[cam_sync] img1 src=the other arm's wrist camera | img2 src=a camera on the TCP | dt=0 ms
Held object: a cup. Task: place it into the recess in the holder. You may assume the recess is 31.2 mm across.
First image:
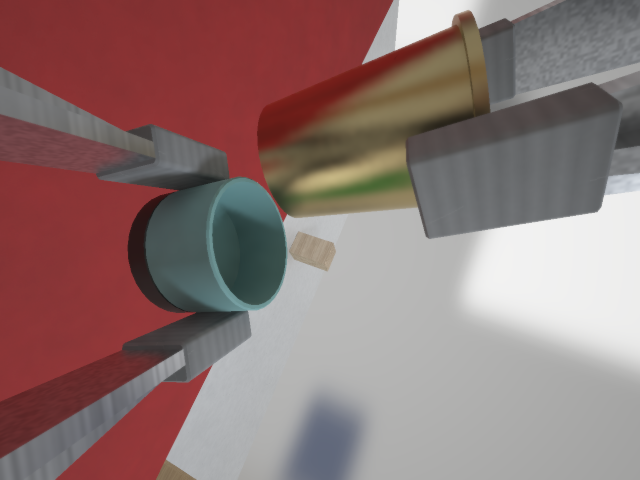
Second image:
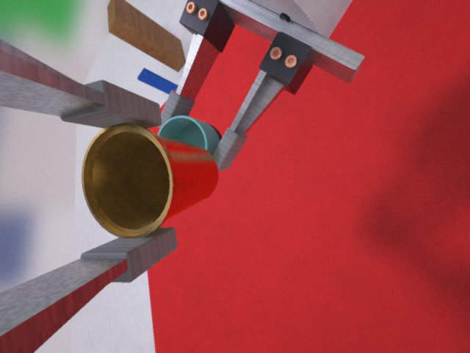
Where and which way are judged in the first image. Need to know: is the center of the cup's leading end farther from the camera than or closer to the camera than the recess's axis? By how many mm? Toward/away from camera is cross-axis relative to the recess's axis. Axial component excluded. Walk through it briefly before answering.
The first image: leading end at (289, 162), recess at (256, 242)
The second image: leading end at (192, 174), recess at (180, 146)
Let g be the gap along the axis, d the offset away from the first image's camera, and s the offset downward in the first image
s ≈ -18.3 mm
In the first image it looks 11.1 mm out along the axis: 0.83 g + 0.55 d + 0.08 s = 11.1
In the second image it looks 13.1 mm across the axis (down is positive): 0.95 d - 0.33 s = 13.1
Solving: g = 10.2 mm, d = 7.4 mm
Answer: 7.4 mm farther
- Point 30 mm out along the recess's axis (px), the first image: (371, 227)
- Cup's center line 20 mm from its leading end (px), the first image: (365, 144)
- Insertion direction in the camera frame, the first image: [-0.92, 0.12, 0.37]
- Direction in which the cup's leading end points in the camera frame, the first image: [-0.92, 0.12, 0.37]
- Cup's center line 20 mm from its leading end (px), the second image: (167, 176)
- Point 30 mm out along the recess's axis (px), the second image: (140, 141)
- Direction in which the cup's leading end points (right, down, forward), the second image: [0.33, -0.07, 0.94]
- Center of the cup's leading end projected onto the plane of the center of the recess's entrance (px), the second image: (201, 173)
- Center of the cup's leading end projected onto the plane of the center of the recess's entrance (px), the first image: (256, 170)
